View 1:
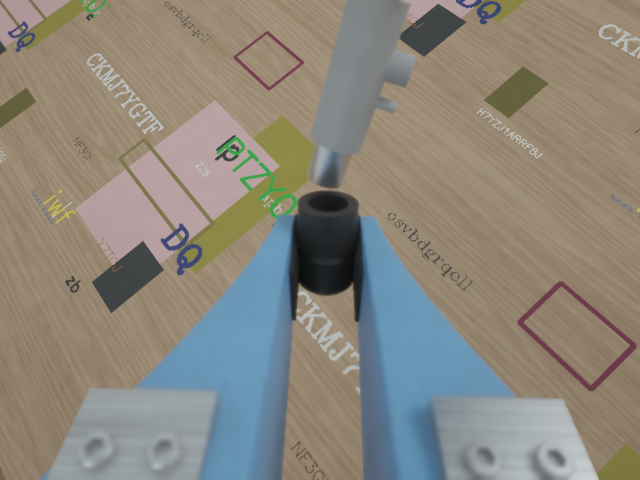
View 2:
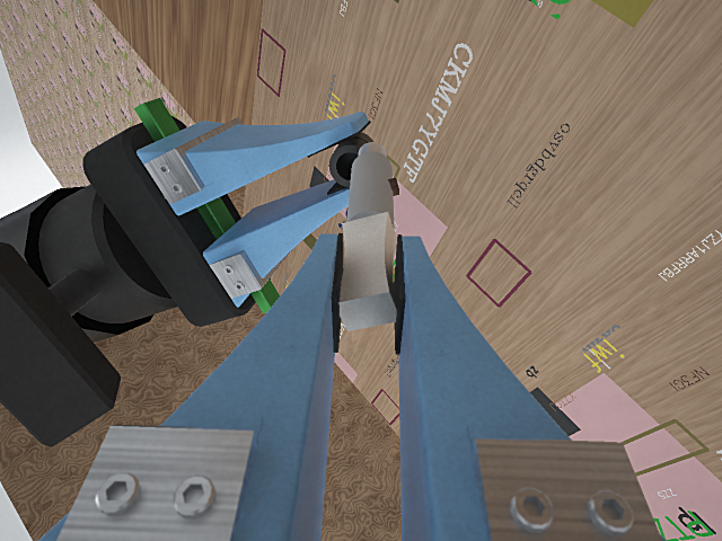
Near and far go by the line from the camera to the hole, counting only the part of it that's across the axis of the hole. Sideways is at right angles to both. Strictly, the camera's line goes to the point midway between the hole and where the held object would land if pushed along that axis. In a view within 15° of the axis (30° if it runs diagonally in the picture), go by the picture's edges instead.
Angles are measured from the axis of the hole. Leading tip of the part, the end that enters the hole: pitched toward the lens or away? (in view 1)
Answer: Away
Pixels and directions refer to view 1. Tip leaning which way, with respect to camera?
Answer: Away from the camera.
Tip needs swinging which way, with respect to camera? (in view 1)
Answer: Toward the camera.
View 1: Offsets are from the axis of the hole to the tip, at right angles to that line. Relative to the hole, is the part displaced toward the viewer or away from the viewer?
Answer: Away from the viewer
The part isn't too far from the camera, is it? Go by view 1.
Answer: Yes, it is.
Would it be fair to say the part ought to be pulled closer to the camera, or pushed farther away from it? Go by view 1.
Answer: pulled
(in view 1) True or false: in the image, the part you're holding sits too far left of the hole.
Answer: True
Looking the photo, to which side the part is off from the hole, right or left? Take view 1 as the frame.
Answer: Left
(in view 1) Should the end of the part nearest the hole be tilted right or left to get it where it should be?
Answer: right
